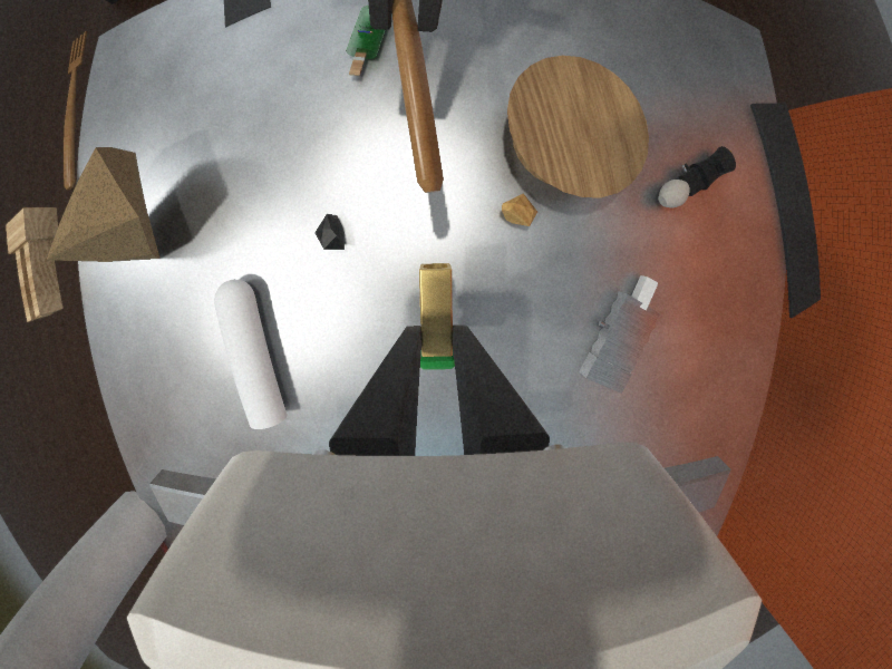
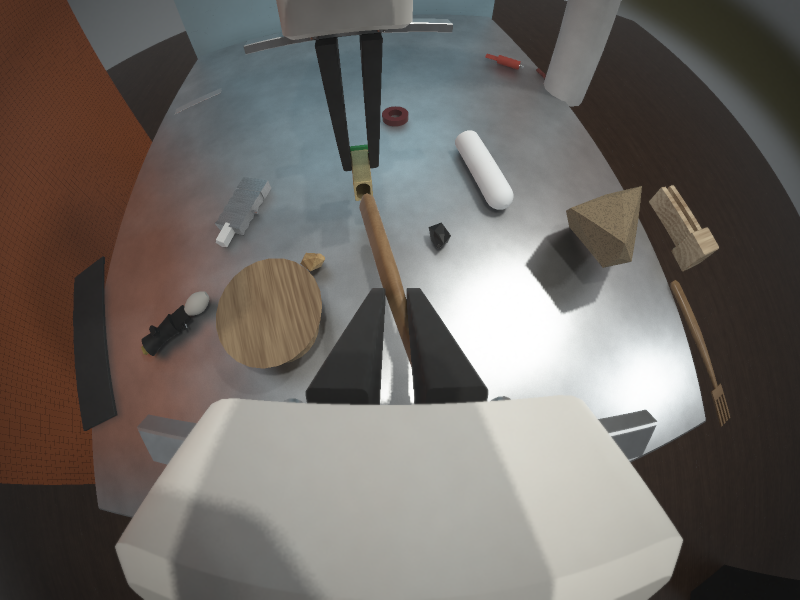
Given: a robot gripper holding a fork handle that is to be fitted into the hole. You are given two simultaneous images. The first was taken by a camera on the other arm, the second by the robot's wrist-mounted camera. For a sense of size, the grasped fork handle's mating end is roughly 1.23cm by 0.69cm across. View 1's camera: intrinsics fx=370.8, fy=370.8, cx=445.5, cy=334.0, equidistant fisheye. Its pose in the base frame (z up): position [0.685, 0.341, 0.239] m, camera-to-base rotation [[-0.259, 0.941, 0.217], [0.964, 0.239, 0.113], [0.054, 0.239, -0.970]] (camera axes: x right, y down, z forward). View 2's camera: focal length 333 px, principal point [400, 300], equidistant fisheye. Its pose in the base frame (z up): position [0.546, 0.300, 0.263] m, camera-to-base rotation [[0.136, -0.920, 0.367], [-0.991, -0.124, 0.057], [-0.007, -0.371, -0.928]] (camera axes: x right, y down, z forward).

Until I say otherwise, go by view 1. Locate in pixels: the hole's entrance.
[435, 266]

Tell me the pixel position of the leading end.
[432, 191]

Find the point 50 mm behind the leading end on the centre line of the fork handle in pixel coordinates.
[411, 59]

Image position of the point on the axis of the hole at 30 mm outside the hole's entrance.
[434, 192]

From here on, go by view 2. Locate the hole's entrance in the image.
[363, 191]

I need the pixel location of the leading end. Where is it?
[365, 198]

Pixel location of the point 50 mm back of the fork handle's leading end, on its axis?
[386, 267]

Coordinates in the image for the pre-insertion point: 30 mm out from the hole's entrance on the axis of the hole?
[367, 224]

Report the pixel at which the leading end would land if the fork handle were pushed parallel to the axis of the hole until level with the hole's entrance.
[361, 166]

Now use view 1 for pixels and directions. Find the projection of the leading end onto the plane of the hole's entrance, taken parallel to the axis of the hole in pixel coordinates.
[433, 274]

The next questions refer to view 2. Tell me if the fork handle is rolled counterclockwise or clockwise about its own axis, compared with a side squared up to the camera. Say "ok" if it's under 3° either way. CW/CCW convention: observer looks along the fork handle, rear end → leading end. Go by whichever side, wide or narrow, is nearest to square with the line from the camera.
clockwise

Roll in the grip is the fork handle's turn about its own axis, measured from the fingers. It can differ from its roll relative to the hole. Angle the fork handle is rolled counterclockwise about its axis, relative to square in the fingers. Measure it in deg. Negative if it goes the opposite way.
-25

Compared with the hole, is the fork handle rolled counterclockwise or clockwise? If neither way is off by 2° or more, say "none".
clockwise

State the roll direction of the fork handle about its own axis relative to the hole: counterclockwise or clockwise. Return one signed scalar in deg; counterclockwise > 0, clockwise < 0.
-25

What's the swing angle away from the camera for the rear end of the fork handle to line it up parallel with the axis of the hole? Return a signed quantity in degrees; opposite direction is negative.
0

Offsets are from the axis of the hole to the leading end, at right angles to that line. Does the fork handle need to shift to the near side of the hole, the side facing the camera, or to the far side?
far

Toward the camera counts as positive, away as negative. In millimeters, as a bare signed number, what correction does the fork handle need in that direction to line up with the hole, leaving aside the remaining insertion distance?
-23

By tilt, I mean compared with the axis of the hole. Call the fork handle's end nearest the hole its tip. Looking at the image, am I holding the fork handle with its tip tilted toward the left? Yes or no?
Yes
